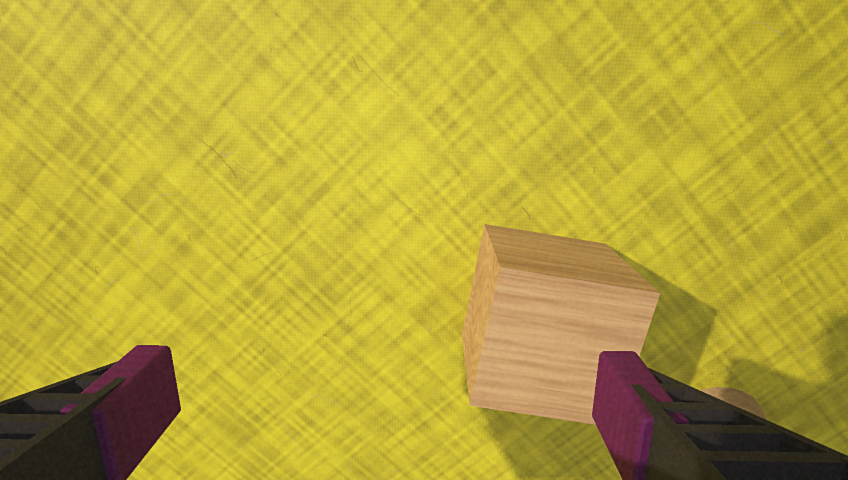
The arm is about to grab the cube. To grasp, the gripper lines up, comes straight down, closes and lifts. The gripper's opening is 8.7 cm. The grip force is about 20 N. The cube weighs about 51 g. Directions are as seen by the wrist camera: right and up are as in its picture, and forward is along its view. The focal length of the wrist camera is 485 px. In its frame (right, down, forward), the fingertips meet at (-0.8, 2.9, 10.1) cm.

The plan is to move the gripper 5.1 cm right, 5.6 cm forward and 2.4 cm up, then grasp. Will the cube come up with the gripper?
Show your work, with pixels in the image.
Open fingertips: (422, 255) and (693, 257)
Their height above the table: 1.7 cm
Way in: clear.
The fingers overlap it by 2.7 cm from their tips.
Width at the pads: 4.5 cm
Once gripped, the pads press on it about 5° from head-on.
Weight: about 51 g
Center of mass: (544, 316), 2.0 cm horizontally from the middle of where it's gripped
The pads can hold that.
Answer: Yes

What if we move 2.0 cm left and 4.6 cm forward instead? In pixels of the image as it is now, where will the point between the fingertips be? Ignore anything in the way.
(329, 337)

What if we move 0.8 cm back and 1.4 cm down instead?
(381, 465)

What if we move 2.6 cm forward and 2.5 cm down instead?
(392, 447)

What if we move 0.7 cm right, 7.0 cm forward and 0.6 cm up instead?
(420, 306)

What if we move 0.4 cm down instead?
(384, 399)

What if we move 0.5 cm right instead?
(408, 382)
